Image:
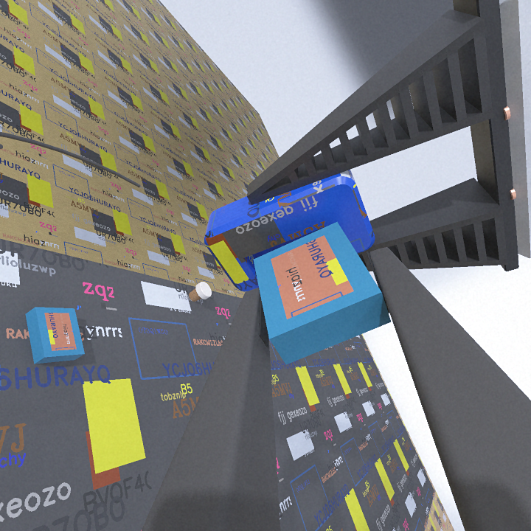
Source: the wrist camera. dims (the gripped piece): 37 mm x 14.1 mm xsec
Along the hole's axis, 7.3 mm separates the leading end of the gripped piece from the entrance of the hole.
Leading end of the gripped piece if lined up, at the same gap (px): [292, 266]
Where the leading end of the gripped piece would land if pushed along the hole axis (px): [299, 243]
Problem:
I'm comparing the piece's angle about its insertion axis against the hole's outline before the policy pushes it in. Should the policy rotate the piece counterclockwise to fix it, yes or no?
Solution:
Yes.
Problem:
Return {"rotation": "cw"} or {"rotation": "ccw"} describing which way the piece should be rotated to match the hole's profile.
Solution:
{"rotation": "ccw"}
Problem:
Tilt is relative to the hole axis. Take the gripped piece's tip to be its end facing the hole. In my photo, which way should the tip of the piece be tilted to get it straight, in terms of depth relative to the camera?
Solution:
Toward the camera
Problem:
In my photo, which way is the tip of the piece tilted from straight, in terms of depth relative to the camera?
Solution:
Away from the camera
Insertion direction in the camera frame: [0.01, -0.62, 0.78]
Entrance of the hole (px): [292, 256]
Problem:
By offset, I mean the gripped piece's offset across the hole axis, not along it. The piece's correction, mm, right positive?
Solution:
-3.8 mm
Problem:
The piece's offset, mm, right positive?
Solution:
3.8 mm
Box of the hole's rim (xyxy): [243, 225, 341, 284]
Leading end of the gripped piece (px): [300, 253]
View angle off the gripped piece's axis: 35.5°
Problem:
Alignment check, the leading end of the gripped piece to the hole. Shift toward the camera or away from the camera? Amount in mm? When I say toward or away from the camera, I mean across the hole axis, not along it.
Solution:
Away, 6.7 mm
